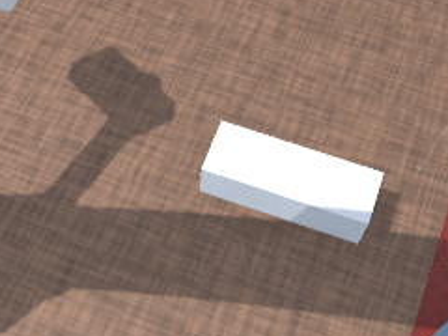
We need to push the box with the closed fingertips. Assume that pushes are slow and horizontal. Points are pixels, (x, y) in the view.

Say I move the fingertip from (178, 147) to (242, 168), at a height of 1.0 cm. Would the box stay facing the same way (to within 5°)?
Yes
